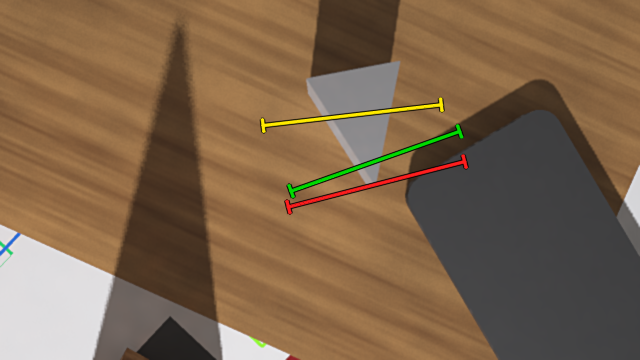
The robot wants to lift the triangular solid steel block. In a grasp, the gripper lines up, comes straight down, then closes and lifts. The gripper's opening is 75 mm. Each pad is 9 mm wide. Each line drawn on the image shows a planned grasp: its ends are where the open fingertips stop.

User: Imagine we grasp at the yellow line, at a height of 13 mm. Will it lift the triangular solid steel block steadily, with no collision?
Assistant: Yes
